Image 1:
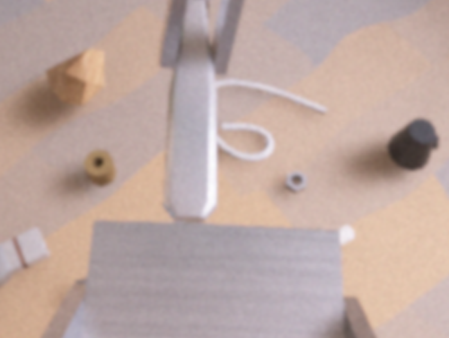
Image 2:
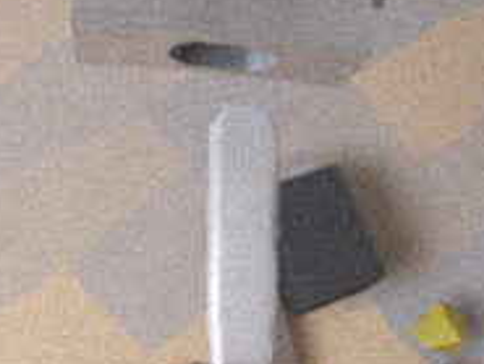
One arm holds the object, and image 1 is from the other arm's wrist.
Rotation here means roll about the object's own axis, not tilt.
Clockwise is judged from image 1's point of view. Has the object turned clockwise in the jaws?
No
